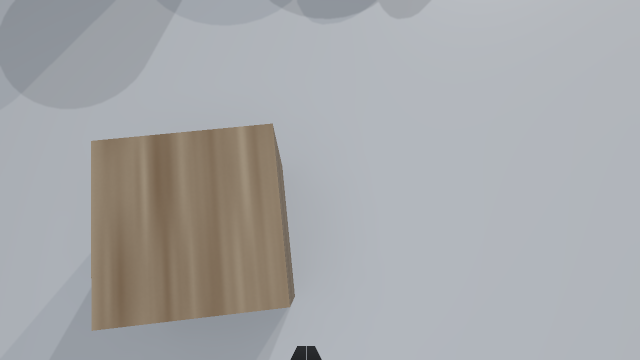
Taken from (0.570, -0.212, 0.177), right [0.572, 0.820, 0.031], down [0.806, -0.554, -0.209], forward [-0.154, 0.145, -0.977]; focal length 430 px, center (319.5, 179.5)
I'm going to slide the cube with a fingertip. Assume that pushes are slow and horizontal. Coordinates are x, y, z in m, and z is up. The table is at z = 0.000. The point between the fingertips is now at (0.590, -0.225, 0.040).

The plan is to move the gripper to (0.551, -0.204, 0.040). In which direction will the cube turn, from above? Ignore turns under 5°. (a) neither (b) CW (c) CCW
c

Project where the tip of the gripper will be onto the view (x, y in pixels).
(291, 206)

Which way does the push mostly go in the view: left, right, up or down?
up
